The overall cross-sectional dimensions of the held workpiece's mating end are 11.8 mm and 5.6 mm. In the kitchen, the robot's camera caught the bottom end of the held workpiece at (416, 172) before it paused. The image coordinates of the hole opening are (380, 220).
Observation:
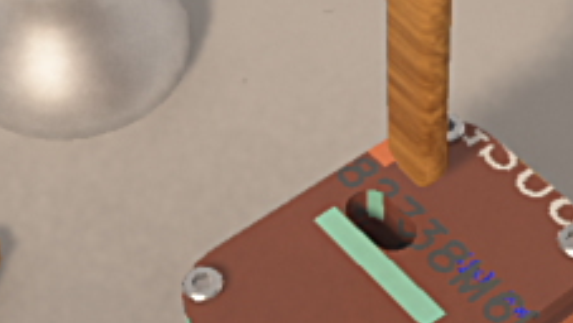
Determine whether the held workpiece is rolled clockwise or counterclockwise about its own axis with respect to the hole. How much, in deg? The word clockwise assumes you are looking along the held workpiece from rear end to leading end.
Clockwise, 2°

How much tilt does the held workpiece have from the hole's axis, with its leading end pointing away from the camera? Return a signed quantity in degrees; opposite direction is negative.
-1

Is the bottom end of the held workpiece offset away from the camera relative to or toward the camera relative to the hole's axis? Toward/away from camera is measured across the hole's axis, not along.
Away

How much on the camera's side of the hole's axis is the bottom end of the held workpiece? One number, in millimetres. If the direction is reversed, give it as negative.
-5.2

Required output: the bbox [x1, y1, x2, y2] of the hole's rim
[344, 190, 416, 250]

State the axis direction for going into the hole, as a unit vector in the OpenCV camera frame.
[0.03, 0.64, 0.77]

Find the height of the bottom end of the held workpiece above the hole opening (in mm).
6.0 mm

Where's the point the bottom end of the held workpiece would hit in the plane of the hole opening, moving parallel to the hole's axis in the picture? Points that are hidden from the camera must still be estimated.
(416, 195)
